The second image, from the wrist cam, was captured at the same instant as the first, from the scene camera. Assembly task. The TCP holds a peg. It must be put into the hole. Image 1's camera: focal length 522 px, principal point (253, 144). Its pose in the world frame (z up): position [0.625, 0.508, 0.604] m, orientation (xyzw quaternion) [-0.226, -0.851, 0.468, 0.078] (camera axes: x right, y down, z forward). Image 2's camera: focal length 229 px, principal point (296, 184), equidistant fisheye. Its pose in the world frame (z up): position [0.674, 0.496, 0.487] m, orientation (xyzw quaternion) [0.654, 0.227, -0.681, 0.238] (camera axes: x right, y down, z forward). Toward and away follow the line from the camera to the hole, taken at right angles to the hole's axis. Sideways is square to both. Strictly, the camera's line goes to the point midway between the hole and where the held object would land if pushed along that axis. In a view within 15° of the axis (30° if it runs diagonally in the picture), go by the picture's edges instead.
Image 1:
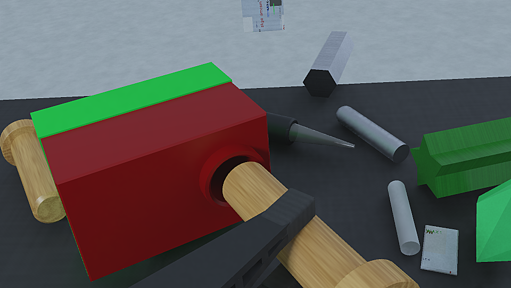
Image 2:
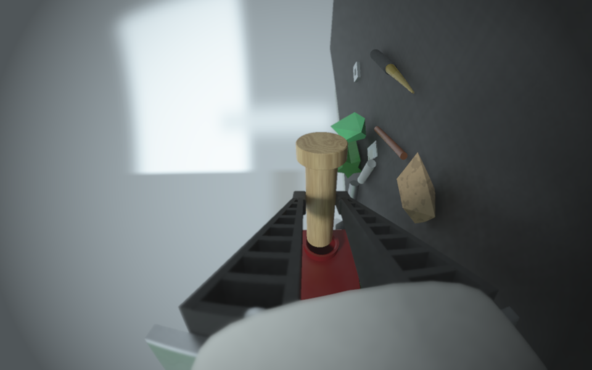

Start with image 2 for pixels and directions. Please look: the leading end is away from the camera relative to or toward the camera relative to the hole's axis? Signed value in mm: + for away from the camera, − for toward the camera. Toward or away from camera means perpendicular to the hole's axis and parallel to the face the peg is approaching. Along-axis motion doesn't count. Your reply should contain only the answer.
1

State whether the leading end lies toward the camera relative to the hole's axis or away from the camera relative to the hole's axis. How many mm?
away, 1 mm

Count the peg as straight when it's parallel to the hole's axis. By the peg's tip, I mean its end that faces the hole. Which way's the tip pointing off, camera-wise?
Toward the camera.

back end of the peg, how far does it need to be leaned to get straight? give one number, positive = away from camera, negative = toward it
-2.2°

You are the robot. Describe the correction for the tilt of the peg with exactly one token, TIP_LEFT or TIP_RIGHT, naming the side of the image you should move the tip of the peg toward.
TIP_LEFT

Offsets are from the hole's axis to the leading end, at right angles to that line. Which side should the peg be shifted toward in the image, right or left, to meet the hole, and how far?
Right, 2 mm

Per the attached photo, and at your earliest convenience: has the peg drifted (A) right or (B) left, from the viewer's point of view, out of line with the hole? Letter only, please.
B
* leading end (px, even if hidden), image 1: (242, 181)
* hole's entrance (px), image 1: (236, 181)
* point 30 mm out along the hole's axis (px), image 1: (272, 223)
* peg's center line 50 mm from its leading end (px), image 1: (314, 254)
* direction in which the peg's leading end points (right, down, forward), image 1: [-0.49, -0.43, 0.76]
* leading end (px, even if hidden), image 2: (319, 238)
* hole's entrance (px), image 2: (321, 242)
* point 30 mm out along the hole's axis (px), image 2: (323, 216)
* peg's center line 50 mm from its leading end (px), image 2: (321, 188)
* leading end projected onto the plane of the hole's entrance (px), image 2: (319, 241)
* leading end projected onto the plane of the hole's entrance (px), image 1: (238, 177)
